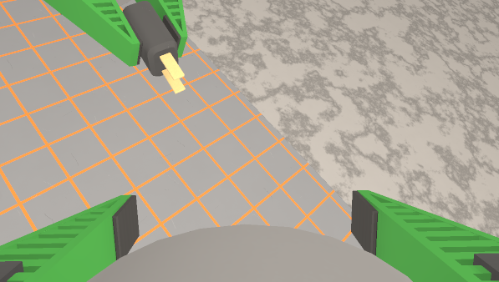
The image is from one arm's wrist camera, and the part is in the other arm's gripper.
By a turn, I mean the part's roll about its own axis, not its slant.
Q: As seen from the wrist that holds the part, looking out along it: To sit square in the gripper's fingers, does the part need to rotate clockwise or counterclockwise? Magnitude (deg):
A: 16° counterclockwise
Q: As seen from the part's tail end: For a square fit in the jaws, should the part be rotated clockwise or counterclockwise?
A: counterclockwise
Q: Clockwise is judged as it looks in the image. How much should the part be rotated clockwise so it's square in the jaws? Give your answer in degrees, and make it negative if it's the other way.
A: 16
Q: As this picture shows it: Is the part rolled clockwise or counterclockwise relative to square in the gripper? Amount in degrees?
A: 16° counterclockwise
